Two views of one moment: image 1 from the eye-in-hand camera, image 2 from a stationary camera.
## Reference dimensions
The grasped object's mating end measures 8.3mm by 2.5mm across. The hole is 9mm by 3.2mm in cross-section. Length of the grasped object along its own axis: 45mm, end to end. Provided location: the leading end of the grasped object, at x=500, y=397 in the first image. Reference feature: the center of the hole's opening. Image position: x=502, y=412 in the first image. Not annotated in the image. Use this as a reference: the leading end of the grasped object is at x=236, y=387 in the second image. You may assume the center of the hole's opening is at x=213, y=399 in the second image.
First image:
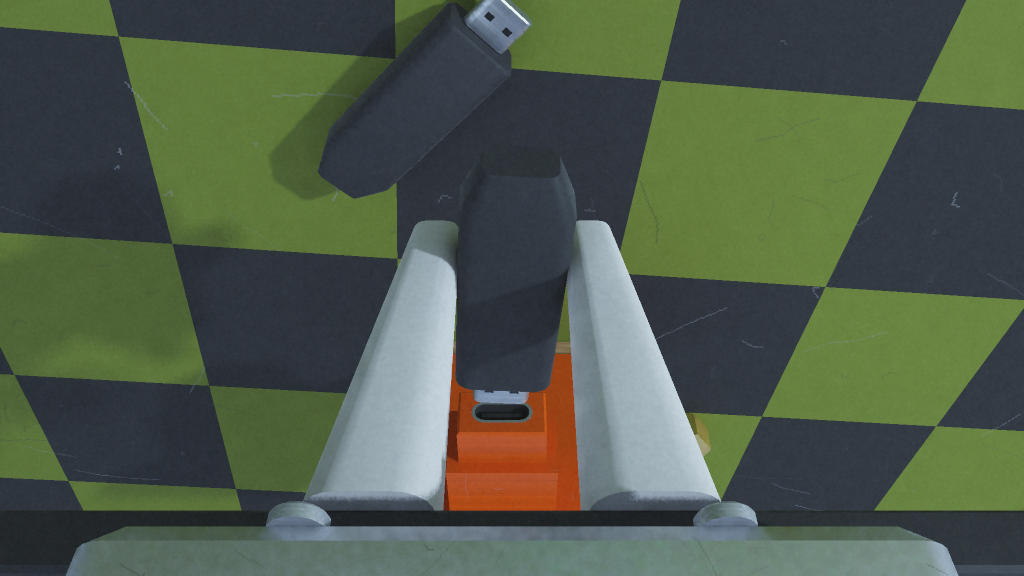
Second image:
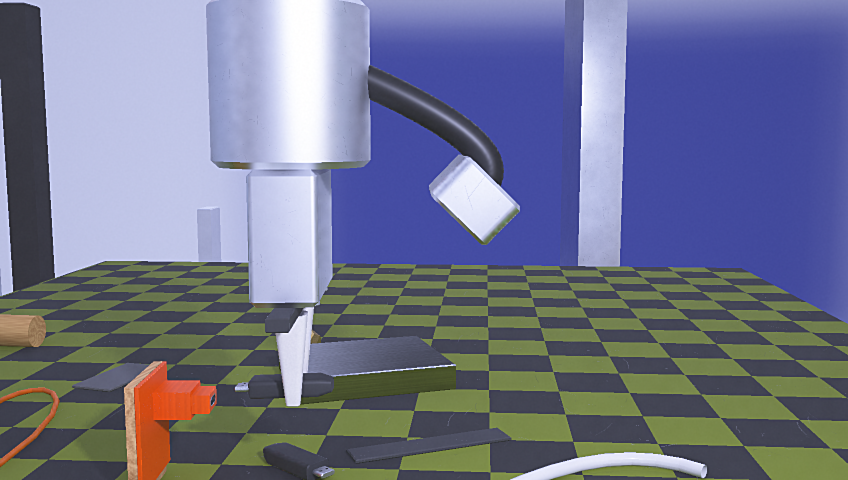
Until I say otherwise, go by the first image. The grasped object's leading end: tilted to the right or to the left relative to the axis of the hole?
left
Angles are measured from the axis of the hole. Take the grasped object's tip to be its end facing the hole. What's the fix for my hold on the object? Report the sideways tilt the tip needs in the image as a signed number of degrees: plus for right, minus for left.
3.6°
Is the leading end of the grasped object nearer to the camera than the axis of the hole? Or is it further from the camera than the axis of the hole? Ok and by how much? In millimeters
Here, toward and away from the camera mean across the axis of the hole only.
5.7 mm nearer
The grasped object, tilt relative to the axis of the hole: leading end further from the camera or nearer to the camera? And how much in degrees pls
2.9° further
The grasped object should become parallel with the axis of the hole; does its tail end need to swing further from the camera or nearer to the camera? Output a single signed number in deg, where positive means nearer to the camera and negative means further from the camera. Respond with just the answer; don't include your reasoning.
-2.9
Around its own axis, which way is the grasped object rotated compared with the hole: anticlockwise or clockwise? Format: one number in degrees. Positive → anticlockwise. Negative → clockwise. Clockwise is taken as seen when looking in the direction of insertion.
0.0
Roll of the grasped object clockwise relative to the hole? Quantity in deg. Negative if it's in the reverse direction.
0.0
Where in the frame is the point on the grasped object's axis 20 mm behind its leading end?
x=508, y=308
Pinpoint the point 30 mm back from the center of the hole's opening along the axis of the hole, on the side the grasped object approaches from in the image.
x=500, y=279
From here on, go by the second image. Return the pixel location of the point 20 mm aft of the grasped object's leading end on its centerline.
x=279, y=385
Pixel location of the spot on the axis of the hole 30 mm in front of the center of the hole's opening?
x=278, y=399
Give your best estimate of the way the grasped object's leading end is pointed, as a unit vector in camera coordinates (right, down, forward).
[-1.00, 0.04, 0.05]
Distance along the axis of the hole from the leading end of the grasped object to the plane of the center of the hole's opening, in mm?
11.1 mm
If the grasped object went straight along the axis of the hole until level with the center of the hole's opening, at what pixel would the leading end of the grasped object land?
x=212, y=387
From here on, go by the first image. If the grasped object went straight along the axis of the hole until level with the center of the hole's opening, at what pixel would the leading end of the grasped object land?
x=501, y=441
